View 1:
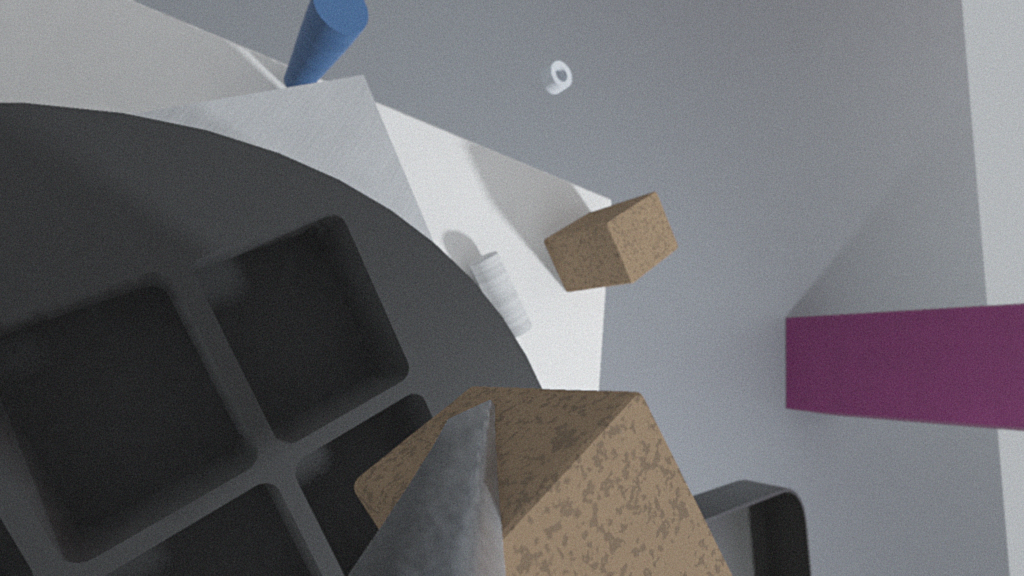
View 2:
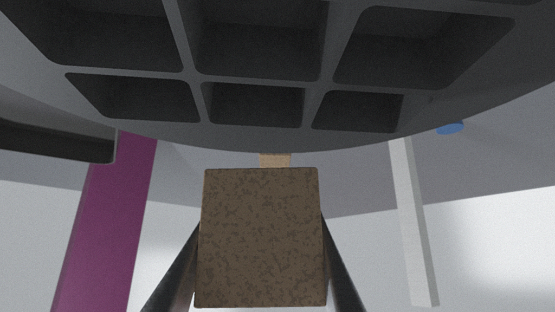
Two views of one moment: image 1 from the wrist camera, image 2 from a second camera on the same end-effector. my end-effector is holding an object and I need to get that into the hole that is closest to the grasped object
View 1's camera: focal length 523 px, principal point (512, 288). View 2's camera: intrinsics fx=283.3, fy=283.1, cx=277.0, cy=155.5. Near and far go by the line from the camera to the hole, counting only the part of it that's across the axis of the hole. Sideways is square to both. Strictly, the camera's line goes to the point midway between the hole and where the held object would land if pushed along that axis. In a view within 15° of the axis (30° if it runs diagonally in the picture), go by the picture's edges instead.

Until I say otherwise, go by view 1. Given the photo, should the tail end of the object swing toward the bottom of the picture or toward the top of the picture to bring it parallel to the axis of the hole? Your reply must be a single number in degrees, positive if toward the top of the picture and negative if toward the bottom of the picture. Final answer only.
-1
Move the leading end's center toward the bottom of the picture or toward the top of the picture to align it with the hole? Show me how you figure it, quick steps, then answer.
Leading end at (468, 513), hole at (397, 504)
Gap along the axis ≈ 41.3 mm
Pushed straight in, it lands at (404, 483)
Its miss has a component of 21.8 px toward the top of the picture
Scale that way ≈ 3.35 px/mm
Offset = 21.8 / 3.35 = 6.5 mm
So: down
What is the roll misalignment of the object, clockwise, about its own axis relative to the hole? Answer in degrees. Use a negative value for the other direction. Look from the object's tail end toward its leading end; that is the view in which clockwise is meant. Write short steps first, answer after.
Across its leading end, its midline runs from (409, 572) to (518, 464)
Matched to the hole, that would run from (405, 565) to (521, 470)
So it's rolled about 6° anticlockwise
So: -6
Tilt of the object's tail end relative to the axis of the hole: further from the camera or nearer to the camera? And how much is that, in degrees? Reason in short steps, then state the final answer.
If it were straight, the object would be seen about 34° from end-on
It's seen about 33° from end-on
Its tail end leans 34 - 33 = 1° nearer to the camera, so its leading end points further from the camera
So: 1 degree nearer
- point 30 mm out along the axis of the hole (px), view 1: (441, 529)
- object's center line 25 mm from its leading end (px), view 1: (524, 537)
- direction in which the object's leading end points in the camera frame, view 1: [-0.58, 0.14, 0.81]
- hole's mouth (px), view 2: (257, 108)
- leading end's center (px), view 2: (263, 179)
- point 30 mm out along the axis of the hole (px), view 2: (255, 156)
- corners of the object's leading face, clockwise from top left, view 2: (204, 168), (316, 166), (308, 187), (220, 189)
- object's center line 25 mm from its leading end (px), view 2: (262, 226)
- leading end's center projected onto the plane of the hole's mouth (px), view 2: (265, 112)
